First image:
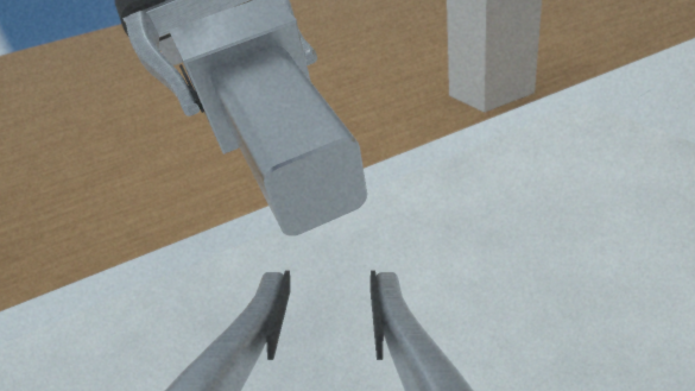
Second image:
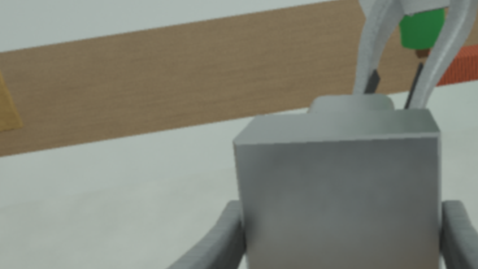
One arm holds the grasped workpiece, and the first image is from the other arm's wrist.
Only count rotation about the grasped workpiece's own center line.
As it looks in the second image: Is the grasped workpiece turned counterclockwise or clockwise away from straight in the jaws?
counterclockwise
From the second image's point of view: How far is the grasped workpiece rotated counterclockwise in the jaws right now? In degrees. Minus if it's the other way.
2
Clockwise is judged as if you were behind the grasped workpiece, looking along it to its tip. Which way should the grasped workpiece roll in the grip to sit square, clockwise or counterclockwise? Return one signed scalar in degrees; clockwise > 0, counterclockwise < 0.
2
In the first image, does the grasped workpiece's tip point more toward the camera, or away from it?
toward
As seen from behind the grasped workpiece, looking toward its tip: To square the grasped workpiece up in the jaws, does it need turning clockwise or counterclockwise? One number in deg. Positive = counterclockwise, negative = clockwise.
-2
